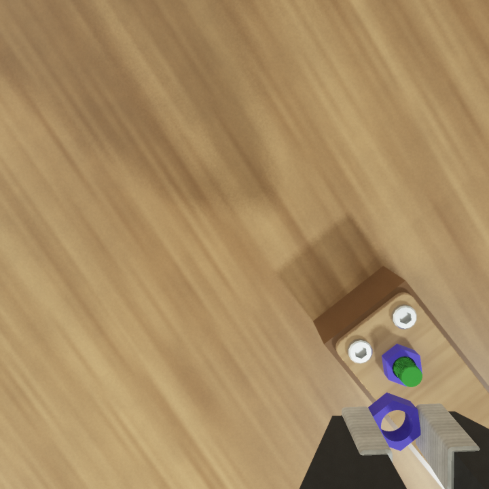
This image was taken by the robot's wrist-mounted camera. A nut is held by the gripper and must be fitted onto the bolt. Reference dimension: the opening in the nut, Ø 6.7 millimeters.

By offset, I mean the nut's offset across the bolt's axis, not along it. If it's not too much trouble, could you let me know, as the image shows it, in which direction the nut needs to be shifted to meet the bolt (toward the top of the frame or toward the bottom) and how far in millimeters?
Toward the bottom of the frame, 1.3 mm
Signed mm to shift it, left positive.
-13.0 mm
